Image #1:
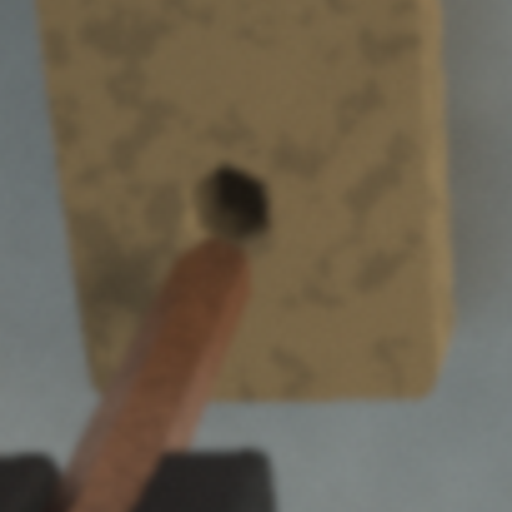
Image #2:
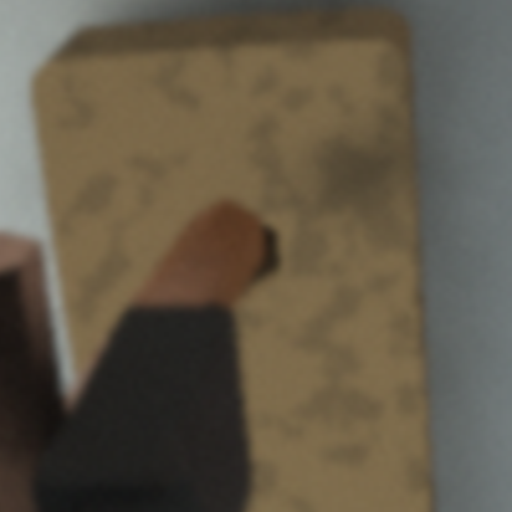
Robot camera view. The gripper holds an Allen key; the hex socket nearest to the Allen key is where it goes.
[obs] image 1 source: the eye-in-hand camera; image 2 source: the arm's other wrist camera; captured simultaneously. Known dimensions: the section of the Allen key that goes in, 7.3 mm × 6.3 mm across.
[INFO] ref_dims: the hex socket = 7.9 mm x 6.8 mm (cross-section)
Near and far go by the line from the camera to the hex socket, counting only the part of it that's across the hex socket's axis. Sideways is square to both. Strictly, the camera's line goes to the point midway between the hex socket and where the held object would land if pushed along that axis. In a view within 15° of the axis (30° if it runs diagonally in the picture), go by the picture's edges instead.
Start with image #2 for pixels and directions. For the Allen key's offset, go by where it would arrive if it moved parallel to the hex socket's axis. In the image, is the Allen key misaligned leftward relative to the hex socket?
Yes
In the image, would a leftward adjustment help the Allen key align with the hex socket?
No
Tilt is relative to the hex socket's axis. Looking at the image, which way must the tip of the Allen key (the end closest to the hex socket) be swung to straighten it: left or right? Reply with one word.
left
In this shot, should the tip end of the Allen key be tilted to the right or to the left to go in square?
It should be tilted to the left.
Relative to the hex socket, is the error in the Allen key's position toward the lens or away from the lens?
Toward the lens
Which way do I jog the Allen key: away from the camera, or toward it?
away
